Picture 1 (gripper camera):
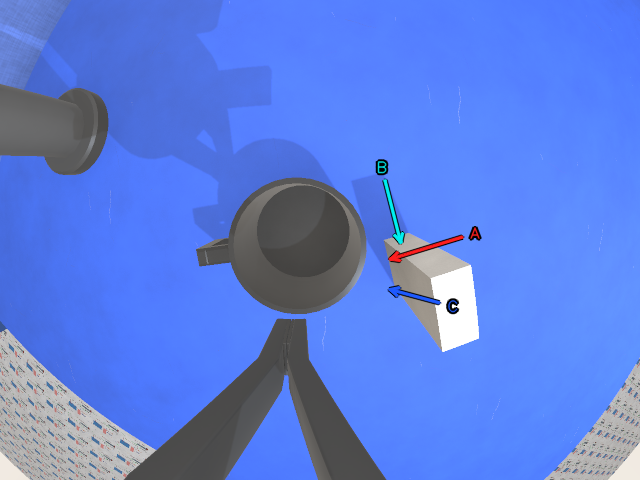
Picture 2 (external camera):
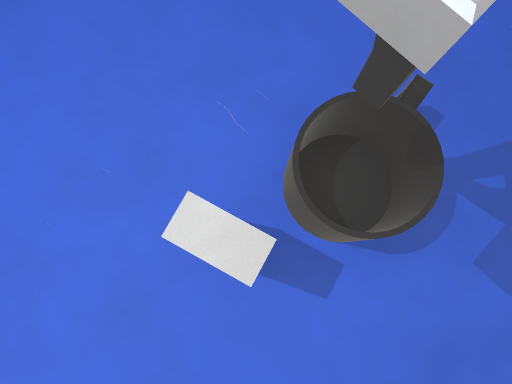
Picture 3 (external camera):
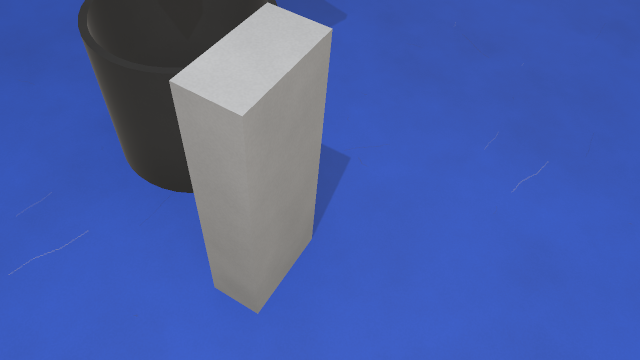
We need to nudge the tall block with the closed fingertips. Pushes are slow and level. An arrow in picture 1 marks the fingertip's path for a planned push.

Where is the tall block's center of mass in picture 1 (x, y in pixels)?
(423, 279)
